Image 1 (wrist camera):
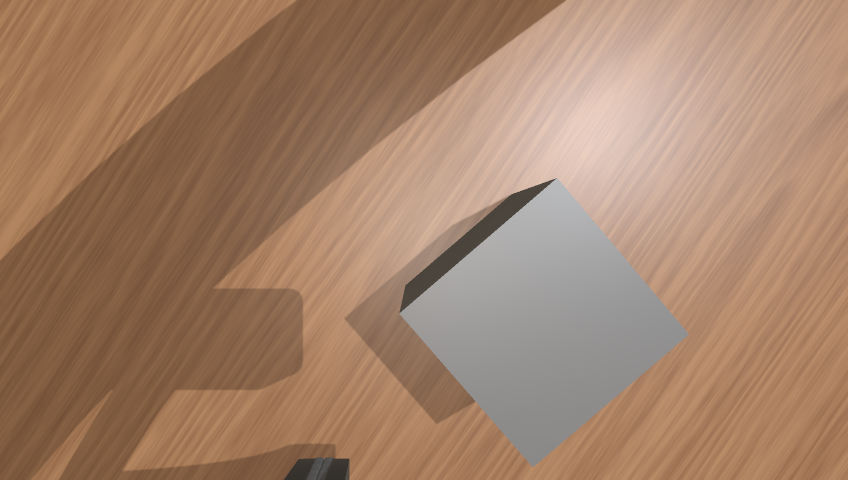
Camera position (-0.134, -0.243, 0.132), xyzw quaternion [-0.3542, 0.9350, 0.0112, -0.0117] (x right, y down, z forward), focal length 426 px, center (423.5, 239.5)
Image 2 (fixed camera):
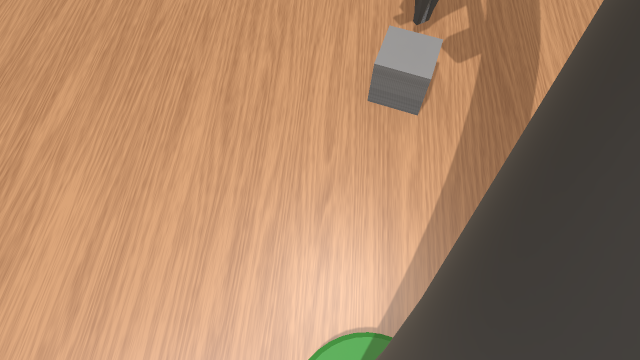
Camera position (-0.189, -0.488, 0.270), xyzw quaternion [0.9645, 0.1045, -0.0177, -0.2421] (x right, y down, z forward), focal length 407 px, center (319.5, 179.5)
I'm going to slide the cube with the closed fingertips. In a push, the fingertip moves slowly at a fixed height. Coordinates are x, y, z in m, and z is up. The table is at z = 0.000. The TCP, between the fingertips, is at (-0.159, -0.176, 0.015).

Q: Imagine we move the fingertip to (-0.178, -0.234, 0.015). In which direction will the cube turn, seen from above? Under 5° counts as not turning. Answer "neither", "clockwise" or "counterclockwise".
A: counterclockwise

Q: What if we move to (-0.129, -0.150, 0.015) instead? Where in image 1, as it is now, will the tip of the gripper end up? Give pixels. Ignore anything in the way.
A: (185, 464)

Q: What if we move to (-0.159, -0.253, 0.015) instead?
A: (512, 259)
